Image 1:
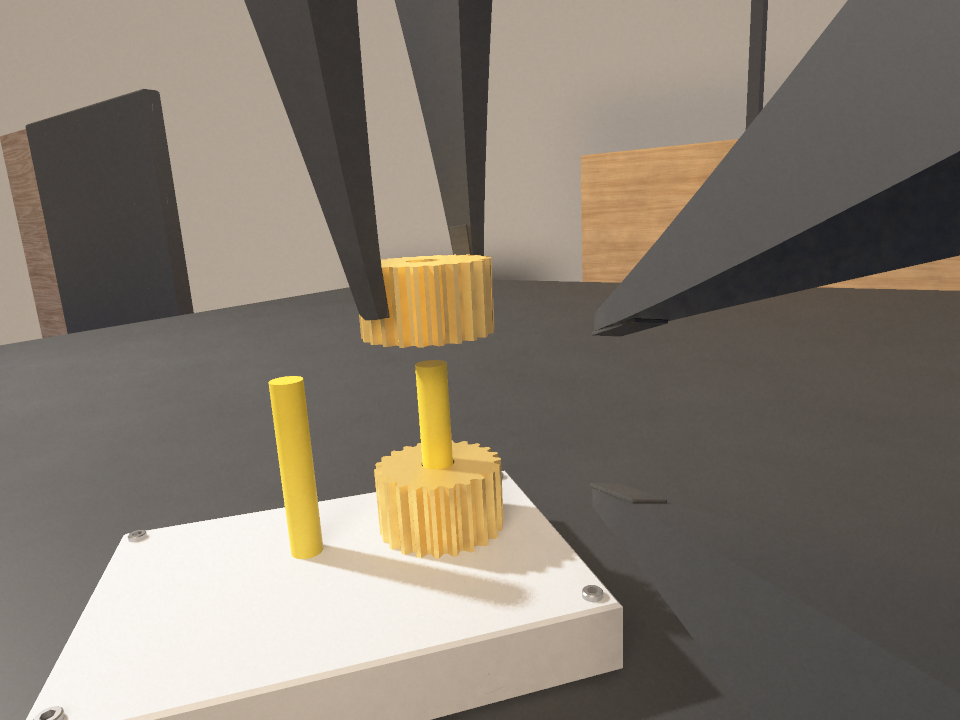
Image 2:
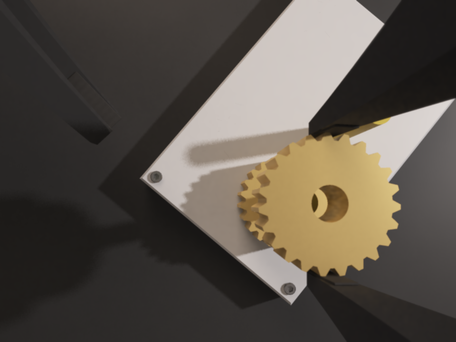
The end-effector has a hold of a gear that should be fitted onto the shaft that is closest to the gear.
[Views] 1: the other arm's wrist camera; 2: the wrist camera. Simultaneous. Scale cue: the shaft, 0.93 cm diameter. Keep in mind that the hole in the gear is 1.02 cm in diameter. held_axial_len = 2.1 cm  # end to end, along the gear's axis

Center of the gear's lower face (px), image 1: (428, 333)
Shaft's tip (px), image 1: (430, 363)
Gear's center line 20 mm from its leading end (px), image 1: (423, 264)
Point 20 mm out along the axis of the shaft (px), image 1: (426, 296)
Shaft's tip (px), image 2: (304, 202)
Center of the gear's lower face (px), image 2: (311, 203)
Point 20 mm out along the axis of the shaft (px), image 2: (320, 203)
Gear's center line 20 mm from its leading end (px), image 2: (328, 203)
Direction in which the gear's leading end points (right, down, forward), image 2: [-0.05, 0.07, 1.00]
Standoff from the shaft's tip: 9.1 mm
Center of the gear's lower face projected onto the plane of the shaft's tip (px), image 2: (305, 202)
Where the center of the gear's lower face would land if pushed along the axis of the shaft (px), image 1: (430, 363)
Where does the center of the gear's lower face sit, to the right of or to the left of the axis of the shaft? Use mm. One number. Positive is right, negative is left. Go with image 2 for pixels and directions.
0.2
